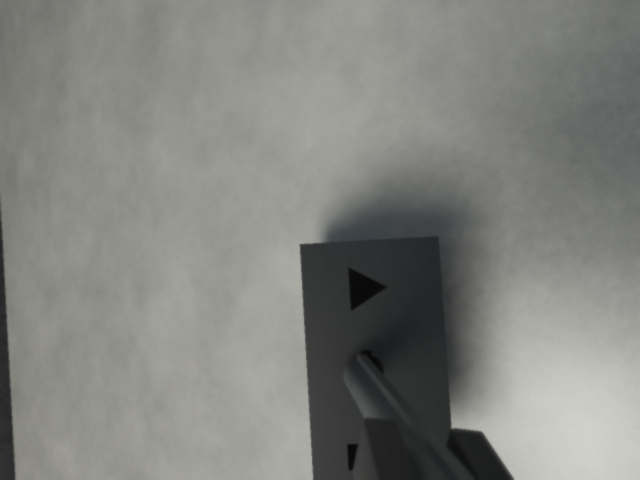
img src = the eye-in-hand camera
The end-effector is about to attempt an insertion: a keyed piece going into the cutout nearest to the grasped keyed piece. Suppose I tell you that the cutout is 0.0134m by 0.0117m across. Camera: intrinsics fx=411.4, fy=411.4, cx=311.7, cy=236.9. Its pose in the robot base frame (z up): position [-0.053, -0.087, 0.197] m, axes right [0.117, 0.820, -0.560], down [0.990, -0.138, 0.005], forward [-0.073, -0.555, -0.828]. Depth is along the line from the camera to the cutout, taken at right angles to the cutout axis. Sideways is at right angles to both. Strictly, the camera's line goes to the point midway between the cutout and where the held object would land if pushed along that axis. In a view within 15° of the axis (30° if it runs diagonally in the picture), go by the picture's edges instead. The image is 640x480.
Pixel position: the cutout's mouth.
(367, 371)

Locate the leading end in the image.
(358, 374)

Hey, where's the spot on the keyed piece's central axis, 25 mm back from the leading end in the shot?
(376, 400)

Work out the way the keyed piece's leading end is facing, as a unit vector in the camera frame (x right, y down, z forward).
[-0.09, 0.03, 1.00]

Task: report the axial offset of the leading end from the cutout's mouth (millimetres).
3.3

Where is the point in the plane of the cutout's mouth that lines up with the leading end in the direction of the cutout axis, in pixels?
(357, 371)

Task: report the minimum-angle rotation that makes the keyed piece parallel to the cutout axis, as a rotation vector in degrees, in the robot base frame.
[6, -1, 0]

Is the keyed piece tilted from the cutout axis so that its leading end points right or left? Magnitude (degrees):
5 degrees left

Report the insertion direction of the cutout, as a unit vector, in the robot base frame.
[-0.04, -0.55, -0.83]

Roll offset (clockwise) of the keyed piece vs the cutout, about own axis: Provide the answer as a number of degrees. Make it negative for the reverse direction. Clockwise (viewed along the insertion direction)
12

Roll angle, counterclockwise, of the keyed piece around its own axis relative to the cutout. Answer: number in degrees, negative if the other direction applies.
-12
